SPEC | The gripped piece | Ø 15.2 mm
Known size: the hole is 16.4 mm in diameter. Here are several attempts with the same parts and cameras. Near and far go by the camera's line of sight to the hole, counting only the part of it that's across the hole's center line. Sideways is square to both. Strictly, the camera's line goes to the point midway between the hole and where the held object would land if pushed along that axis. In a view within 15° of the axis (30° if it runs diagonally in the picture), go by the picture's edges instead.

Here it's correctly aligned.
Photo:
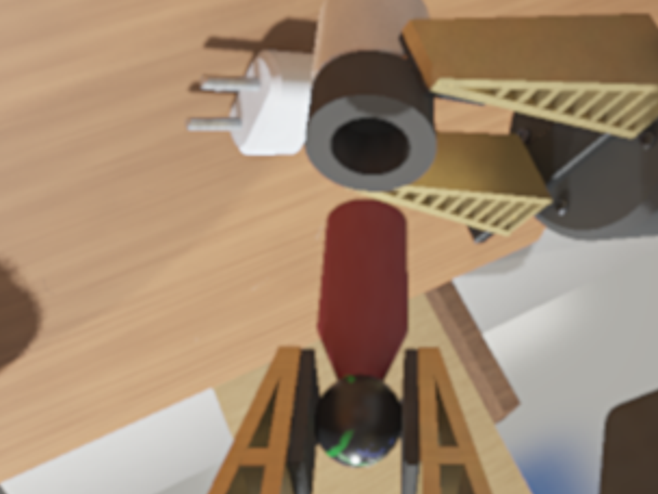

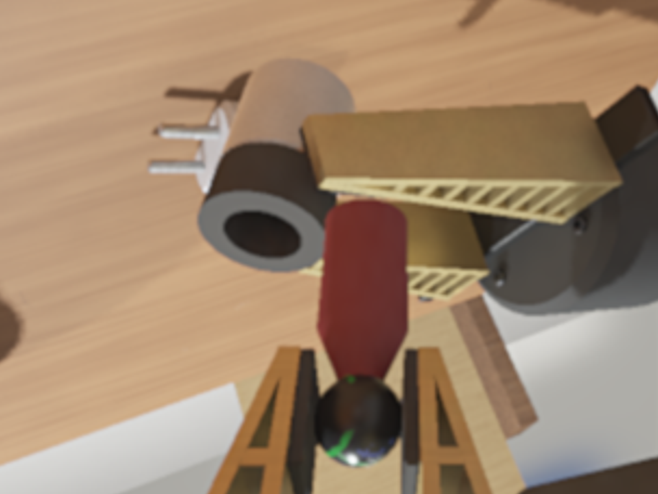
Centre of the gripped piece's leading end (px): [367, 223]
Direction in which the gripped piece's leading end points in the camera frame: [-0.03, -0.81, 0.59]

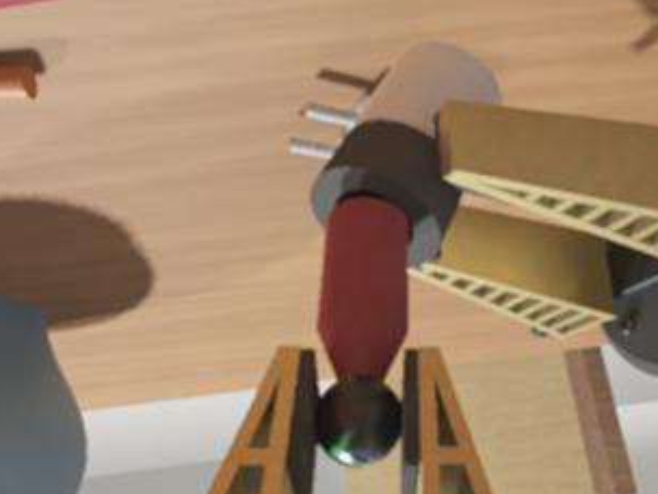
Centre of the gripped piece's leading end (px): [367, 223]
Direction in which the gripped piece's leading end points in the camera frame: [-0.03, -0.81, 0.59]

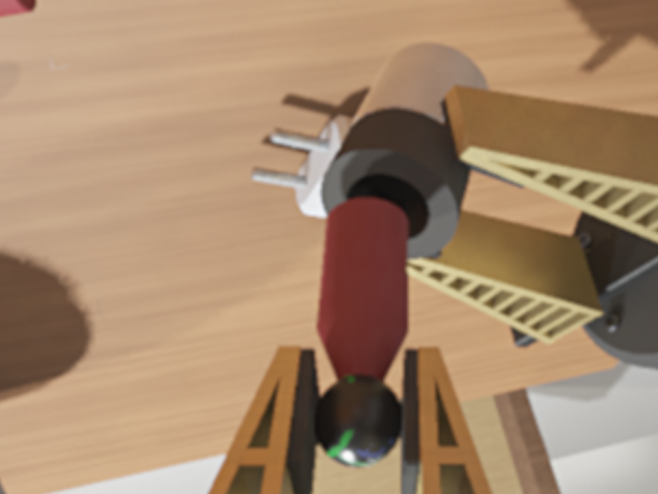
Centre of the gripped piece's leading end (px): [367, 223]
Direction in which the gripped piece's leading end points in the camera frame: [-0.03, -0.81, 0.59]

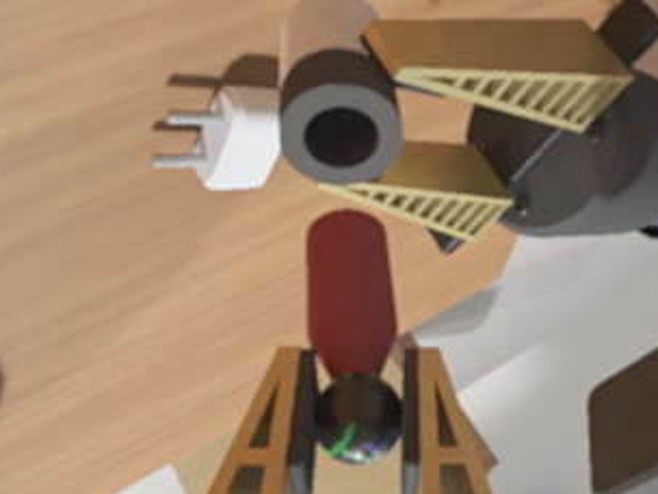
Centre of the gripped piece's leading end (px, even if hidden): [346, 236]
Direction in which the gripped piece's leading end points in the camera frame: [-0.14, -0.73, 0.67]

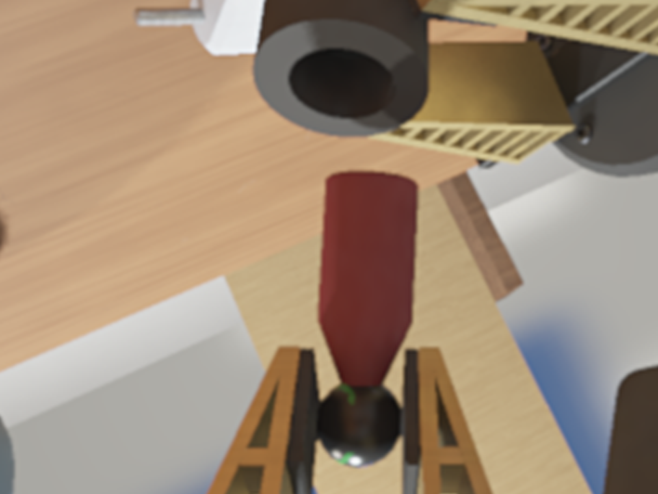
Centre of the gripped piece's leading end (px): [372, 180]
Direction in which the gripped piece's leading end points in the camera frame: [0.04, -0.99, 0.10]

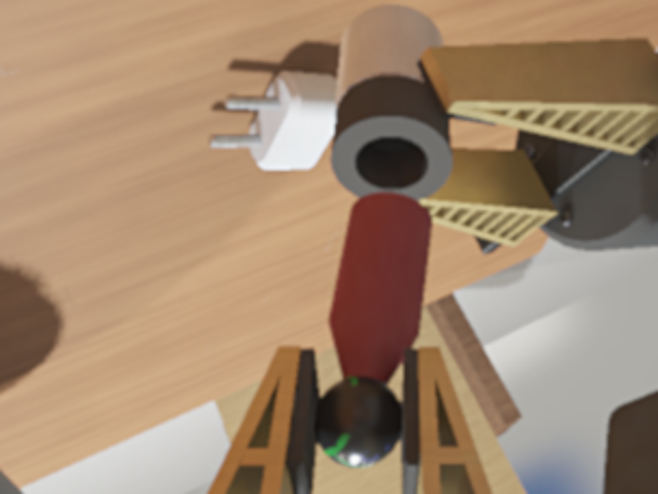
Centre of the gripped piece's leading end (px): [391, 215]
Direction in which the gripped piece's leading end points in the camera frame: [0.09, -0.85, 0.52]

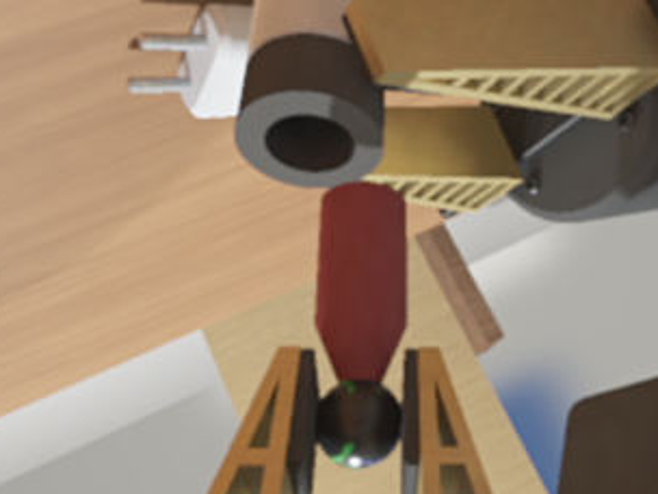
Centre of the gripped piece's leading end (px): [364, 201]
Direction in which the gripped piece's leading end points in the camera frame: [-0.03, -0.92, 0.40]
